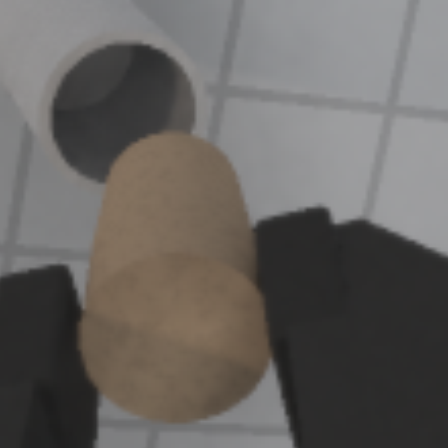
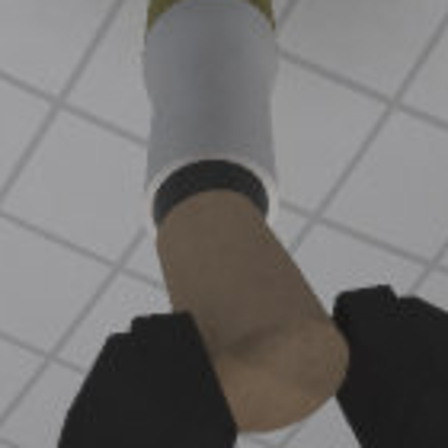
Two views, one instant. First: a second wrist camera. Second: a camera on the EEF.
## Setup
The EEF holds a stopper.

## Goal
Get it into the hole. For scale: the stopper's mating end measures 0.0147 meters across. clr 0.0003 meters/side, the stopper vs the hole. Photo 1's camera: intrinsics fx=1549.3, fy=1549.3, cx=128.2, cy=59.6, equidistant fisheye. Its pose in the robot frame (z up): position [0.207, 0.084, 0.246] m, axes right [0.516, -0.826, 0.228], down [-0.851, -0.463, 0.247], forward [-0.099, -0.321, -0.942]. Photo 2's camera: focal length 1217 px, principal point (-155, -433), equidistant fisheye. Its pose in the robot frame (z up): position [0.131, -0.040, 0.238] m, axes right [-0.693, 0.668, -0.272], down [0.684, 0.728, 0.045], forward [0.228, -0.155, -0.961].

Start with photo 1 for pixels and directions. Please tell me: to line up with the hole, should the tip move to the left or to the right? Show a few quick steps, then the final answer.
Tip at (172, 194), hole at (123, 114)
Gap along the axis ≈ 13.3 mm
Pushed straight in, it lands at (140, 152)
Its miss has a component of 16.2 px to the right
Scale that way ≈ 9.42 px/mm
Offset = 16.2 / 9.42 = 1.7 mm
Final answer: left

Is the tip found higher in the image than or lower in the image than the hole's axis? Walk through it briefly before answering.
Tip at (172, 194), hole at (123, 114)
Gap along the axis ≈ 13.3 mm
Pushed straight in, it lands at (140, 152)
Its miss has a component of 39.2 px toward the bottom of the picture
Scale that way ≈ 9.21 px/mm
Offset = 39.2 / 9.21 = 4.3 mm
Final answer: lower

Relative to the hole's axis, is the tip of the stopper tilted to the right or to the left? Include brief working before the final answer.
Tip at (172, 194)
20 mm back along its center line: (175, 291)
If it were straight, that would be at (232, 272)
The difference has a component of 55.2 px to the left
At about 11.46 px/mm, that's 55.2 / 11.46 = 4.8 mm
Its tail end leans asin(4.8 / 20) = 14° that way, so its tip points to the right
Final answer: right

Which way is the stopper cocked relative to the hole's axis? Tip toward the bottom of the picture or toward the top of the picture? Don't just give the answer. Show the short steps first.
Tip at (172, 194)
20 mm back along its center line: (175, 291)
If it were straight, that would be at (232, 272)
The difference has a component of 16.5 px toward the bottom of the picture
At about 10.89 px/mm, that's 16.5 / 10.89 = 1.5 mm
Its tail end leans asin(1.5 / 20) = 4° that way, so its tip points toward the top of the picture
Final answer: up
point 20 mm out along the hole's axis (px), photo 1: (173, 176)
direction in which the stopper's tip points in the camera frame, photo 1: [0.01, -0.33, 0.95]
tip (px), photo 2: (208, 235)
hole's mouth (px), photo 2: (210, 208)
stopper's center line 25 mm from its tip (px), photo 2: (266, 358)
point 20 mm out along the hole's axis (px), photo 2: (208, 296)
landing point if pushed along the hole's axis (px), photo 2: (209, 179)

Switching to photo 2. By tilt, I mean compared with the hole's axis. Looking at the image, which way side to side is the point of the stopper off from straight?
Left

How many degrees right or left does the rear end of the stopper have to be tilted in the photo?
15° left.
